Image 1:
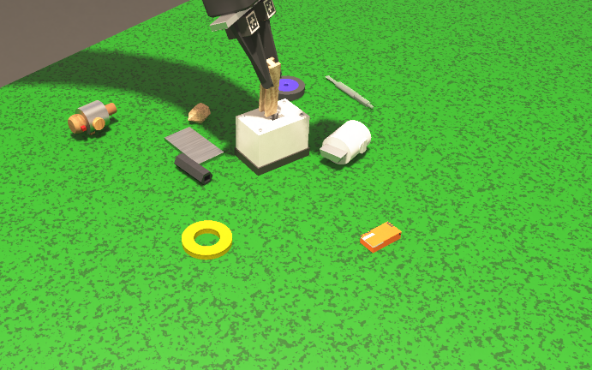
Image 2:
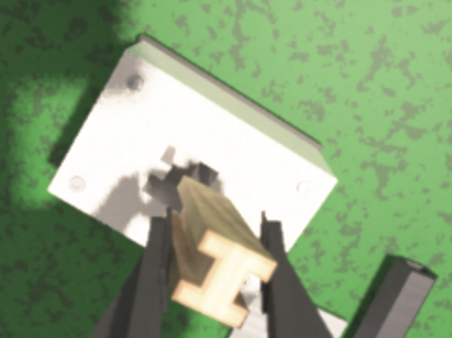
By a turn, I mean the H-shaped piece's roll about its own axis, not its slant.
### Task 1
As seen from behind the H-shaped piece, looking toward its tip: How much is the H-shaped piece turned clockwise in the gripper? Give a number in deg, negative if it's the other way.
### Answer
26

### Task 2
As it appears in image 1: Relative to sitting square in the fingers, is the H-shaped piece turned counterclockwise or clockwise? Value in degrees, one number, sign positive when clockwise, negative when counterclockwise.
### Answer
26

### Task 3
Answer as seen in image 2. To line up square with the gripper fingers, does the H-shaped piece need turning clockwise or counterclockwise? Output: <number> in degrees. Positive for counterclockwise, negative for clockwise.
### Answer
26
